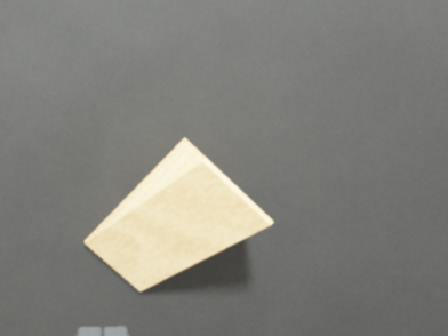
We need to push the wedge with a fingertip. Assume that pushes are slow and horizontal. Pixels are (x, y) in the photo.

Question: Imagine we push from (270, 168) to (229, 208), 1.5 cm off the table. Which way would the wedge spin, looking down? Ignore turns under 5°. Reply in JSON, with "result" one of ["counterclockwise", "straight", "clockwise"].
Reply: {"result": "clockwise"}
